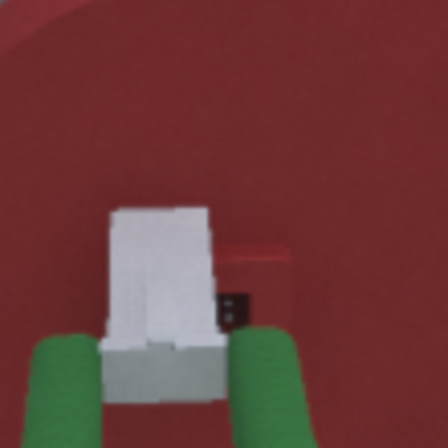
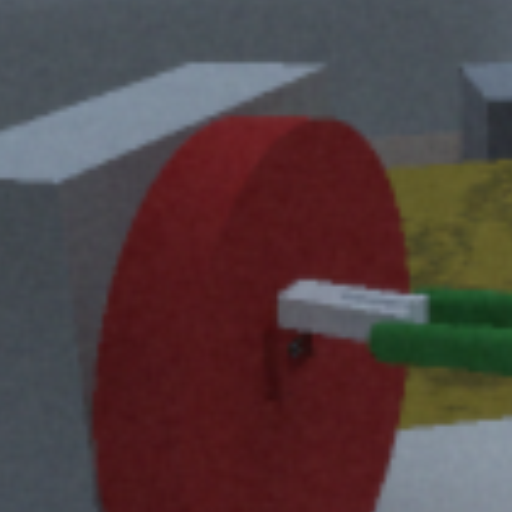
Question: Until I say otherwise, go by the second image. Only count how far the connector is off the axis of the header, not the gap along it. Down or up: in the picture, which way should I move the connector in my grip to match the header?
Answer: down
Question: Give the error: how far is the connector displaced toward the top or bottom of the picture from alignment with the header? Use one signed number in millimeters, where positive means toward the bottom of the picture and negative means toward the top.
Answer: -10 mm
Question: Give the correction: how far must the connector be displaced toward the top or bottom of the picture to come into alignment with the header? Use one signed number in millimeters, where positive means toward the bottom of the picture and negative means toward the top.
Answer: +10 mm
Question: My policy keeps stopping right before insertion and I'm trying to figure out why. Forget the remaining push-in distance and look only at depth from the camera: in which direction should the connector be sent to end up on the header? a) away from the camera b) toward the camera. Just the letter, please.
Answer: a
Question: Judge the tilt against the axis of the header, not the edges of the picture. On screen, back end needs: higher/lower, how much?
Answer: Higher, 3°
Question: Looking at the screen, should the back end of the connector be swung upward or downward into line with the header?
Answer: upward
